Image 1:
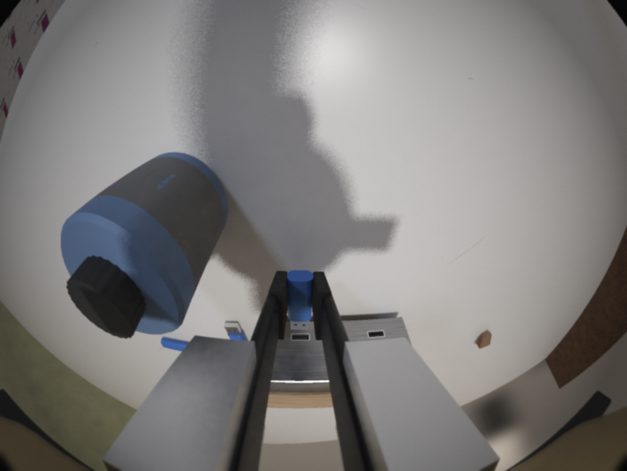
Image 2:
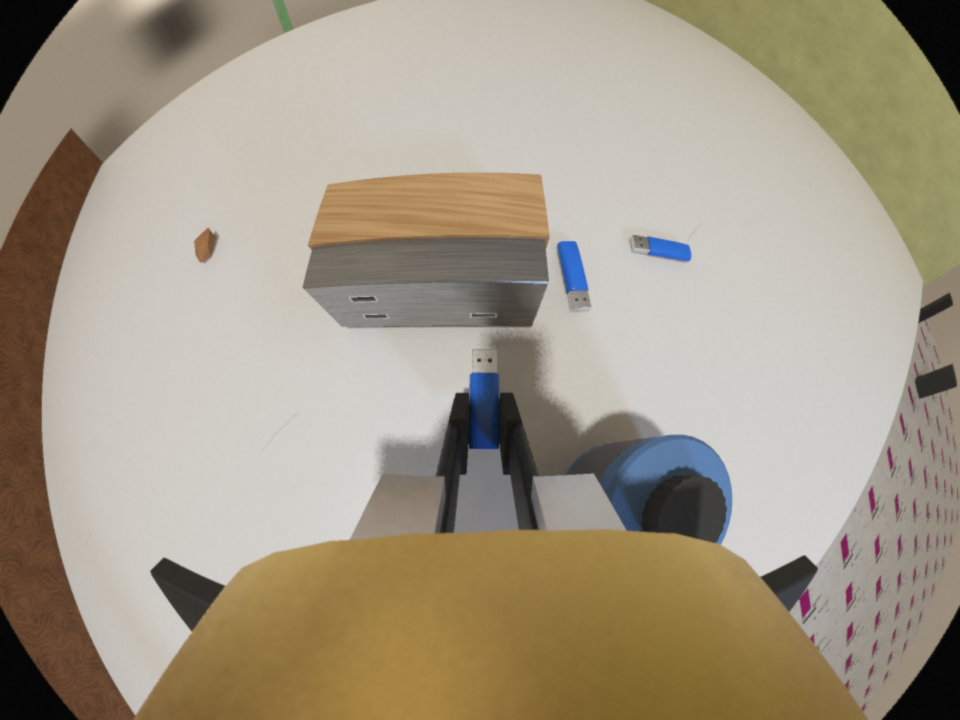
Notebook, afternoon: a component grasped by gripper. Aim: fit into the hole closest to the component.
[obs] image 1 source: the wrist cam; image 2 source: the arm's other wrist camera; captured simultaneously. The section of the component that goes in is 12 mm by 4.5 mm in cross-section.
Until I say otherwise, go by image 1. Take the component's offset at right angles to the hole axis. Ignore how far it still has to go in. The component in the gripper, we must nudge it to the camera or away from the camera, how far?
Away from the camera, 4.7 mm.

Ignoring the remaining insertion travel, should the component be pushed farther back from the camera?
Yes.

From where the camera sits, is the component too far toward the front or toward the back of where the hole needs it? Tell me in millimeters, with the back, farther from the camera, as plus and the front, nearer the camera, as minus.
-4.7 mm
